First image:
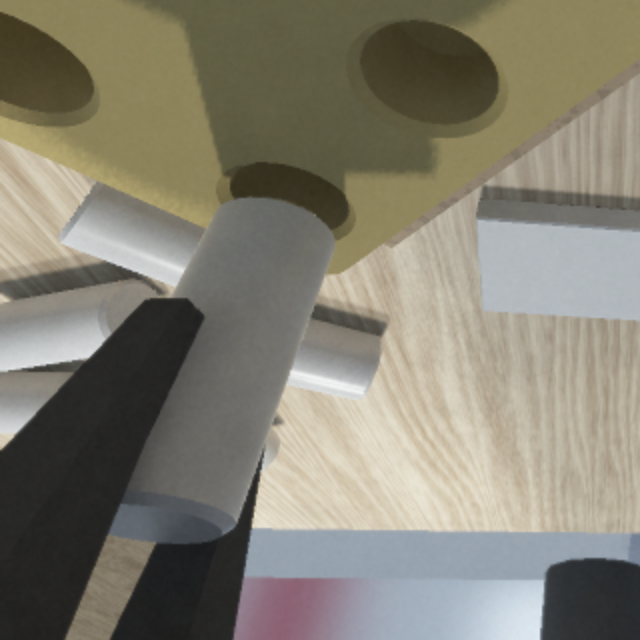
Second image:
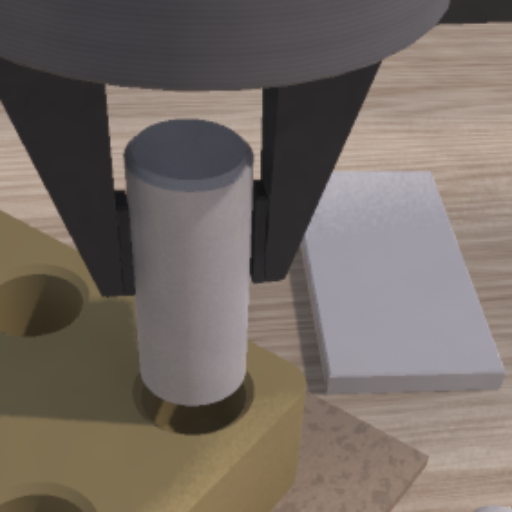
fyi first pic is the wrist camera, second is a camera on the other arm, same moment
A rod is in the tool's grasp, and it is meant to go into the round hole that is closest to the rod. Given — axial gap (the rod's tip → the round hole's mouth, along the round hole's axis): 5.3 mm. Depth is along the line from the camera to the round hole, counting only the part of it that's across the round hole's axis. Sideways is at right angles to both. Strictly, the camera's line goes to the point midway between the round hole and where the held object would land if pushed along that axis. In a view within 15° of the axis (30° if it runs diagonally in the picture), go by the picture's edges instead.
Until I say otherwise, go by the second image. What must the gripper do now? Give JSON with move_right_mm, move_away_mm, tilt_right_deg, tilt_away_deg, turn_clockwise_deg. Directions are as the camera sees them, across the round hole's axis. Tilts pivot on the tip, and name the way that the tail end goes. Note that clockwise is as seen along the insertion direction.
{"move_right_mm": 0.0, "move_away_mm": 0.0, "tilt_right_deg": 0, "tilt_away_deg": 0, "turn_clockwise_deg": 0}
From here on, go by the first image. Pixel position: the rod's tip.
x=278, y=228
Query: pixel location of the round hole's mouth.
x=287, y=206
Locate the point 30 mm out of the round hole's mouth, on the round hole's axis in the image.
x=225, y=348
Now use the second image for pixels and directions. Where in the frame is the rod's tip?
x=193, y=371
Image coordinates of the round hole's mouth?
x=193, y=389
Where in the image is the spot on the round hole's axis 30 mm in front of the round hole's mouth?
x=191, y=276
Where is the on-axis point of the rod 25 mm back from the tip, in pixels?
x=191, y=275
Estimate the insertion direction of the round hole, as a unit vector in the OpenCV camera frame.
[-0.07, 0.69, 0.72]
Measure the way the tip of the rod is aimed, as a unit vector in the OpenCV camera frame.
[-0.07, 0.69, 0.72]
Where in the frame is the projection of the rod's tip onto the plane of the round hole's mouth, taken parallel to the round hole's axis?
x=193, y=389
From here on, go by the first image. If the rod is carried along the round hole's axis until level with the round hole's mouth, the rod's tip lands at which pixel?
x=287, y=206
